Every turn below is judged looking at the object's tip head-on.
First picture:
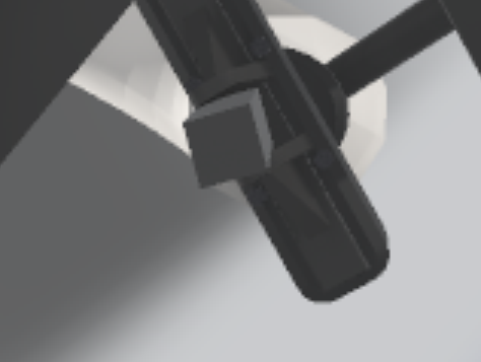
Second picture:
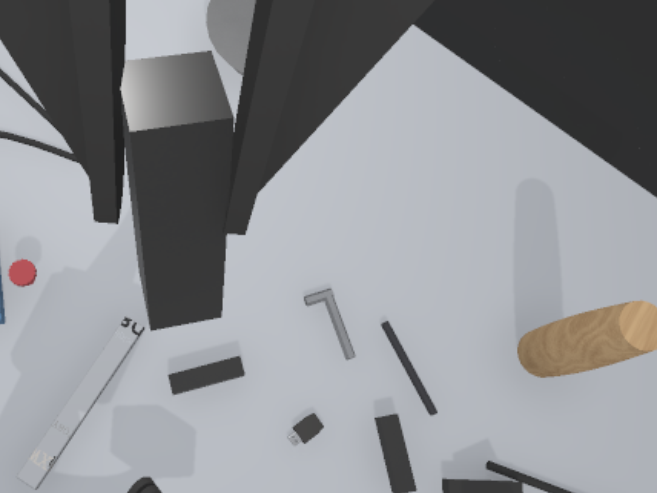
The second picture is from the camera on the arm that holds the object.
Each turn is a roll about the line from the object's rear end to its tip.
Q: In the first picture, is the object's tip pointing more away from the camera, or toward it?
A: Toward
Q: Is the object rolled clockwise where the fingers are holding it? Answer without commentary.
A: Yes
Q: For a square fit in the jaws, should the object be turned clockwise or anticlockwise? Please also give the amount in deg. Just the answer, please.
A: 15° anticlockwise
